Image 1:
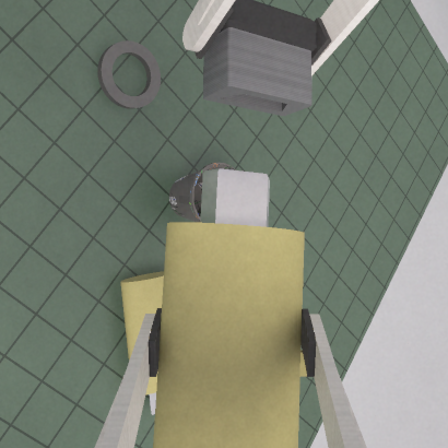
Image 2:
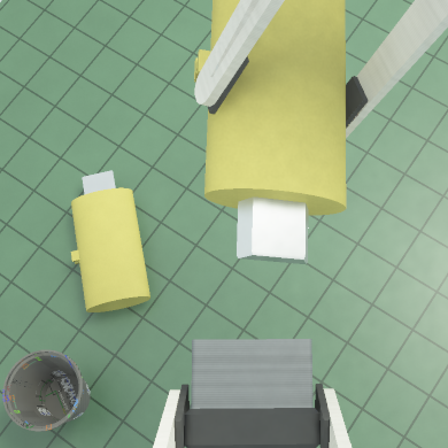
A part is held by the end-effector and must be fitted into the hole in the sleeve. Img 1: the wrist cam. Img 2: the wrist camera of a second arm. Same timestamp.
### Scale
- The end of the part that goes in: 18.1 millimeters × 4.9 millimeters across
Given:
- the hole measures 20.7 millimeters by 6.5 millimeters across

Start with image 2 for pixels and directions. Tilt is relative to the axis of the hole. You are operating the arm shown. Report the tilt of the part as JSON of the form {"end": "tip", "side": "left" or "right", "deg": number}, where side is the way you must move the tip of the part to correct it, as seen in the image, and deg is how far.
{"end": "tip", "side": "right", "deg": 1.6}

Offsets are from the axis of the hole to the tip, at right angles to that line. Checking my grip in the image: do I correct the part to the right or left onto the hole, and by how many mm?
Left, 6 mm

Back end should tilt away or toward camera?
toward
